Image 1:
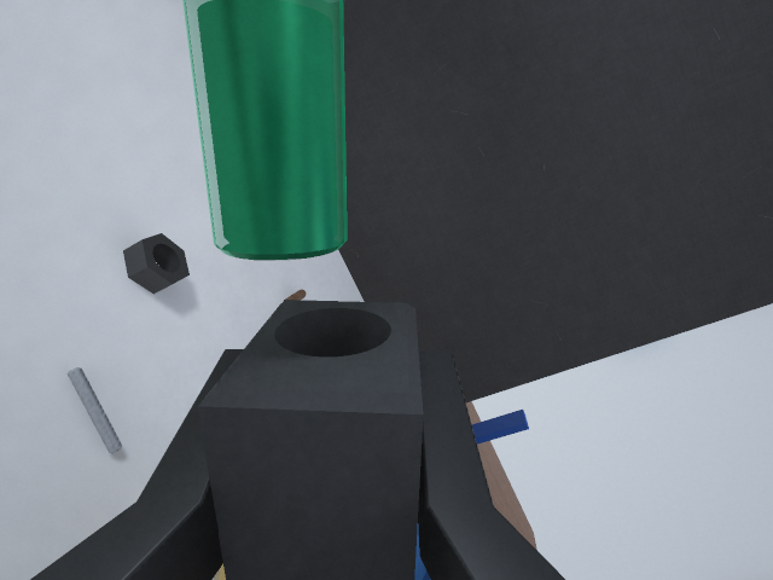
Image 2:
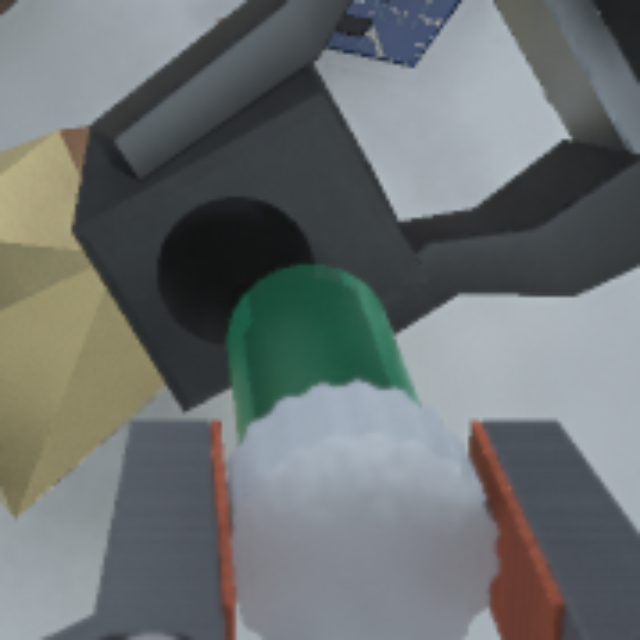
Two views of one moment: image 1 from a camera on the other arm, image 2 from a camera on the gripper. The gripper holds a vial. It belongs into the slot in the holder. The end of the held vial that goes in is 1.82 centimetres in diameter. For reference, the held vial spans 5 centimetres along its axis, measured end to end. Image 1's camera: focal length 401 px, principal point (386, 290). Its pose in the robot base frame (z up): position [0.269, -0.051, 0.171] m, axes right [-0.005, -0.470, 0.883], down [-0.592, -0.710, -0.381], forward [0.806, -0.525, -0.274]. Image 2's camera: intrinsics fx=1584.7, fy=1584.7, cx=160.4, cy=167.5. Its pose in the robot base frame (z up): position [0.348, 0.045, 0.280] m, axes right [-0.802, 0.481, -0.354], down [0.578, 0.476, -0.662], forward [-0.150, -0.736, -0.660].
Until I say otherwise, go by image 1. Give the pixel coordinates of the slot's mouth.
(333, 329)
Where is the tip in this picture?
(283, 245)
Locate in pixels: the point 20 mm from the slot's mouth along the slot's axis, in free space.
(330, 207)
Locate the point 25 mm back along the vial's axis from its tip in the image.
(269, 44)
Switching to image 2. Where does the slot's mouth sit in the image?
(235, 272)
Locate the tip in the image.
(307, 338)
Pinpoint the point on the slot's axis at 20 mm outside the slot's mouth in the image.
(243, 332)
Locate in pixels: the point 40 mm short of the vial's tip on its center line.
(348, 505)
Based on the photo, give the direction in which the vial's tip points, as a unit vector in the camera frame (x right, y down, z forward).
[0.00, -0.26, 0.96]
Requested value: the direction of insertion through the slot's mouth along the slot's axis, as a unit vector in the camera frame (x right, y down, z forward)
[0.00, -0.26, 0.96]
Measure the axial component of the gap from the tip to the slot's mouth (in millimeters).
15.1 mm
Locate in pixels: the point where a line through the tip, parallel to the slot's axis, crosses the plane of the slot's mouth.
(296, 292)
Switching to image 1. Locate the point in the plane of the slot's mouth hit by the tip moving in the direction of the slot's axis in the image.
(290, 342)
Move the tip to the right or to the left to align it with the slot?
Right
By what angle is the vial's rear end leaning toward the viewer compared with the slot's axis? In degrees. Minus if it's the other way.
0.0
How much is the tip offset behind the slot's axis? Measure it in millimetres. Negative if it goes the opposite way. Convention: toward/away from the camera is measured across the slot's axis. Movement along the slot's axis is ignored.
-3.7
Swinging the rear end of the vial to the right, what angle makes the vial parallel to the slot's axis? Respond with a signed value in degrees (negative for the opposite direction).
0.0
